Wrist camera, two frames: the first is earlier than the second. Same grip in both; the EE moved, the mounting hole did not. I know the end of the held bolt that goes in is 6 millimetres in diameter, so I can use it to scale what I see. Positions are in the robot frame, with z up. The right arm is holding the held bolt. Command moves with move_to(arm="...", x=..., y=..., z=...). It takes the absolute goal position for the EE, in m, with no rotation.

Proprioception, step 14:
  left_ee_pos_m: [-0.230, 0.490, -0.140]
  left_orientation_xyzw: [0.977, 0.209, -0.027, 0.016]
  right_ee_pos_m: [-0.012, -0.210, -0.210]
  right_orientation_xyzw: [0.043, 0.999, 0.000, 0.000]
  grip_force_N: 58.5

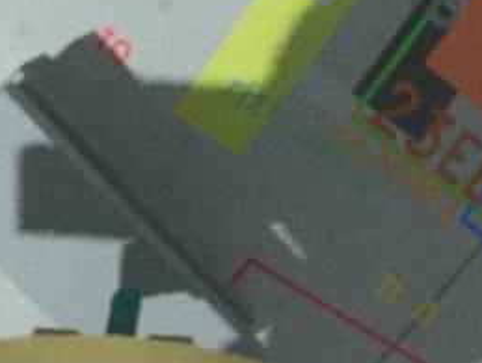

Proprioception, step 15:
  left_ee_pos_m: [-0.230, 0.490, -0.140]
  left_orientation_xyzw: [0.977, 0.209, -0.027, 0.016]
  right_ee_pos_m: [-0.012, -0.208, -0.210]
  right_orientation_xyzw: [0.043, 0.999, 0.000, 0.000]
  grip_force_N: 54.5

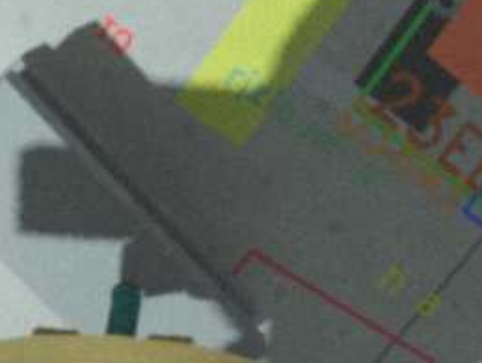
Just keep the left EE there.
move_to(arm="left", x=-0.230, y=0.490, z=-0.140)

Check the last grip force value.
54.5 N
